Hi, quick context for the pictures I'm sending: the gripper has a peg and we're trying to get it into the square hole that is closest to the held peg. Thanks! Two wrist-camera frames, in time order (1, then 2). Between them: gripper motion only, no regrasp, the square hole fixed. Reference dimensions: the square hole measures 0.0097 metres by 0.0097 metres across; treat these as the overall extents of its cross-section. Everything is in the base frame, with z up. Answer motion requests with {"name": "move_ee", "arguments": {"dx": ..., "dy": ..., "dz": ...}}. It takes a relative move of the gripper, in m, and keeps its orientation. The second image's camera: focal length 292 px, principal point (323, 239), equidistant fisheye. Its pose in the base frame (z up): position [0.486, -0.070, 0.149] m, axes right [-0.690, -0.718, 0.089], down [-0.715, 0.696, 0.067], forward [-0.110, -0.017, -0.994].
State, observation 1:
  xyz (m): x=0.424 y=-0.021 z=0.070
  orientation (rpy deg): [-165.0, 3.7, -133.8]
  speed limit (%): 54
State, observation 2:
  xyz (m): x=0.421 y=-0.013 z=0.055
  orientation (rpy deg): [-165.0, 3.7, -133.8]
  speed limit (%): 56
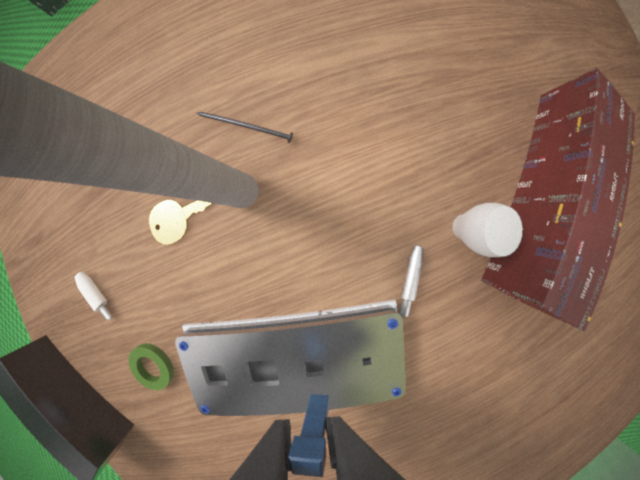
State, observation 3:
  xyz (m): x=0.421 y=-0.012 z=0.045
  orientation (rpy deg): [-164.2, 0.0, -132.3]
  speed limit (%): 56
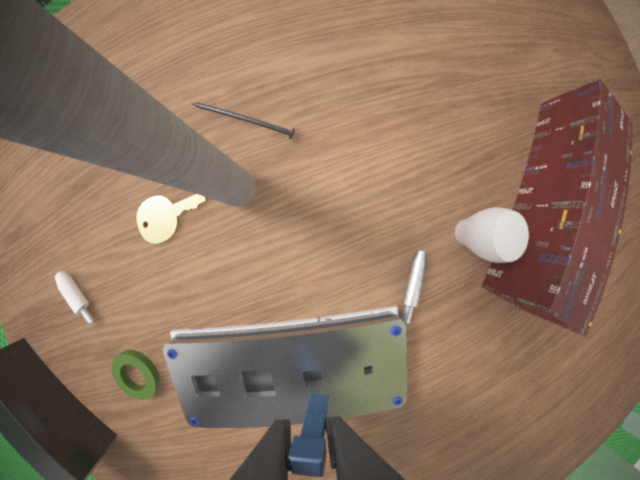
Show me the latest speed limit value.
56%
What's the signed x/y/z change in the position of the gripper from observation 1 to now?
x=-0.003 y=0.009 z=-0.025
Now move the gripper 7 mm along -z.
{"name": "move_ee", "arguments": {"dx": 0.000, "dy": 0.000, "dz": -0.007}}
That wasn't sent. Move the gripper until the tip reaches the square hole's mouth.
{"name": "move_ee", "arguments": {"dx": 0.006, "dy": -0.003, "dz": -0.011}}
